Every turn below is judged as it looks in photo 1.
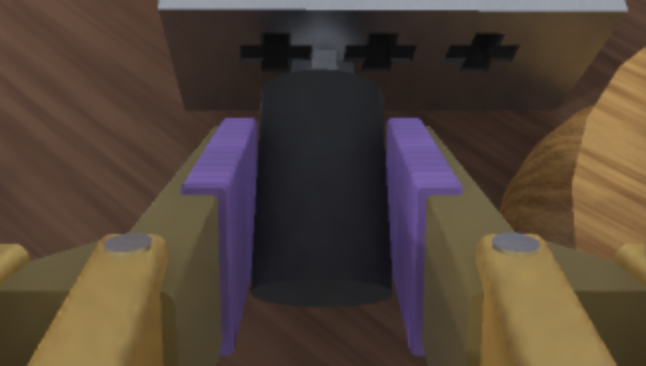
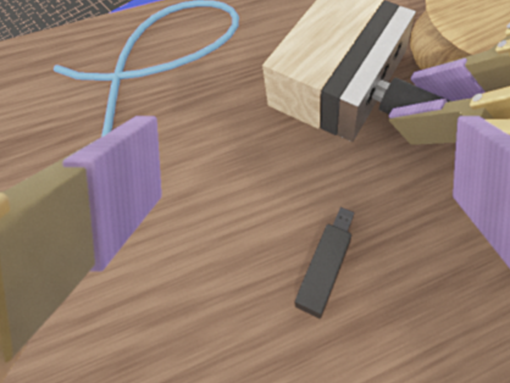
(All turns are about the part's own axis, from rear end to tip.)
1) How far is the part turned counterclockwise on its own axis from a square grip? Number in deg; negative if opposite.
-5
